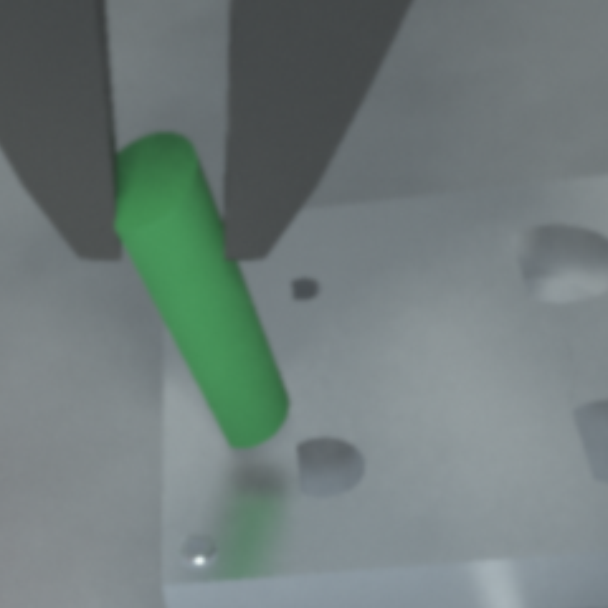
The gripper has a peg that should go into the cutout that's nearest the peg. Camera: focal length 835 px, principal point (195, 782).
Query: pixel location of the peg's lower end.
(250, 412)

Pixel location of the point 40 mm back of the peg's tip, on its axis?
(148, 189)

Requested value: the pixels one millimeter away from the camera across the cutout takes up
4.6

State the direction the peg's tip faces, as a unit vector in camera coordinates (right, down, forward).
[0.35, 0.23, 0.91]

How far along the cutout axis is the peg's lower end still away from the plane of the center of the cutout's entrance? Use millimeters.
6.4 mm

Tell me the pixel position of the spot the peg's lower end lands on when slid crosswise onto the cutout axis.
(324, 433)

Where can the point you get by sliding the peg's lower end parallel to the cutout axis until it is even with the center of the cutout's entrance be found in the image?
(251, 445)

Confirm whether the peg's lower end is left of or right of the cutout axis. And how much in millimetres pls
left, 11.4 mm

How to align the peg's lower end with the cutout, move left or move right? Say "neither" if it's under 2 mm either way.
right

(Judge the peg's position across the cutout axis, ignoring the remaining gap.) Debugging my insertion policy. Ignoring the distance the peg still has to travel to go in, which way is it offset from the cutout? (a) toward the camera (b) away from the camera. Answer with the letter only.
b

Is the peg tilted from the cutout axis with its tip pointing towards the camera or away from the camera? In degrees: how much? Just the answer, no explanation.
away, 13.1°

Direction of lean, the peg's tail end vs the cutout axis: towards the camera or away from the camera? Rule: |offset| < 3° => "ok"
towards

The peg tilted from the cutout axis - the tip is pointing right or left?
right

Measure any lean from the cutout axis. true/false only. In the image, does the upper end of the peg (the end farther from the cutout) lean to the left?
true
